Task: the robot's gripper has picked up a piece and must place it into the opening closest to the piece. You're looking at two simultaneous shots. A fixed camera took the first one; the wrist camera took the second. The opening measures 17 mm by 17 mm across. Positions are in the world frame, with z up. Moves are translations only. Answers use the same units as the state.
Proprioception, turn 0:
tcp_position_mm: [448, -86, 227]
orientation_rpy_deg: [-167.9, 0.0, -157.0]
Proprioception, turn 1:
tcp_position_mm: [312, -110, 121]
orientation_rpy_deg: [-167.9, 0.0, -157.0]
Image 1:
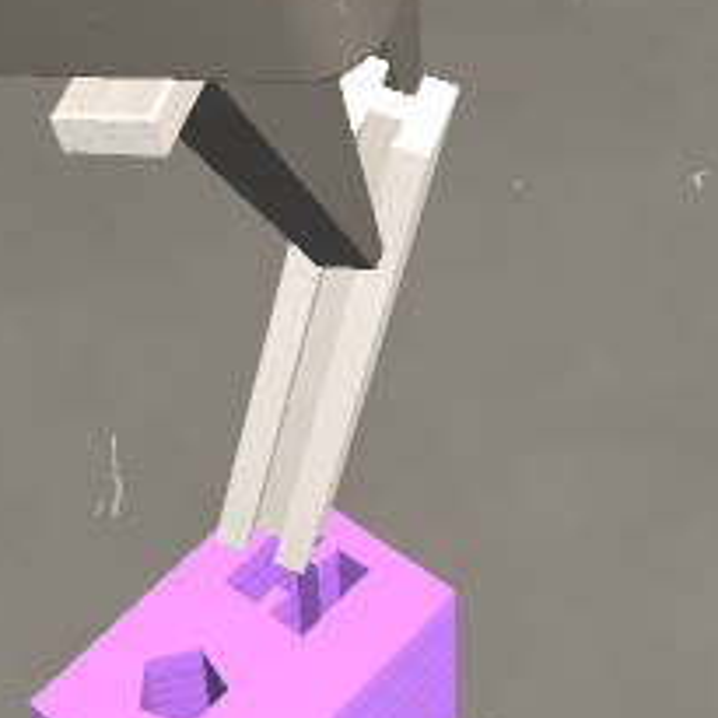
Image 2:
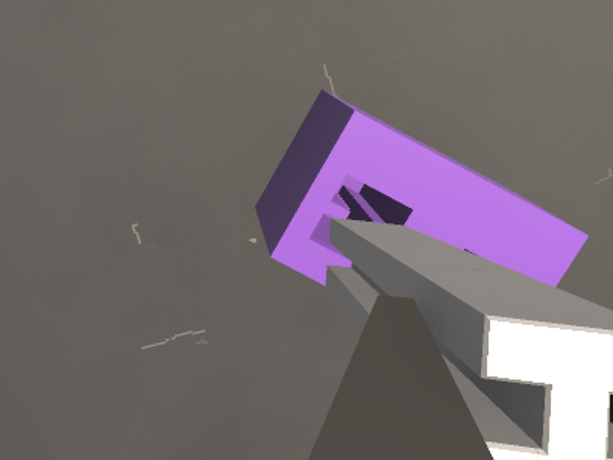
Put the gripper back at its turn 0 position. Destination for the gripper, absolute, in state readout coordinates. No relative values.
[448, -86, 227]
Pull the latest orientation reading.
[-167.9, 0.0, -157.0]
